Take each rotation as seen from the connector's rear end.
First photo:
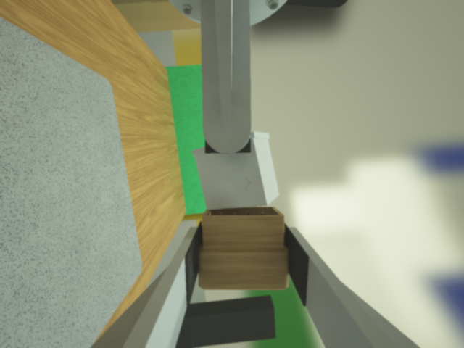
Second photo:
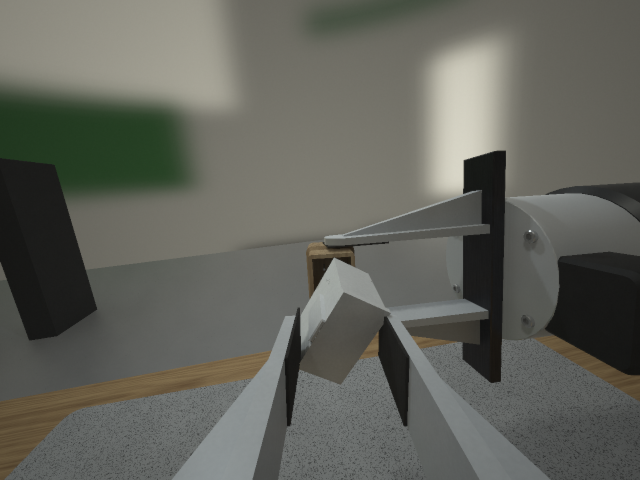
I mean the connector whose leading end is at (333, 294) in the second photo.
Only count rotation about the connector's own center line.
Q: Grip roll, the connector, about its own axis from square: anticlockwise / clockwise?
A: clockwise
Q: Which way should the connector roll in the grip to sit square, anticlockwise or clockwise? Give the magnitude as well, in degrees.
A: anticlockwise, 29 degrees
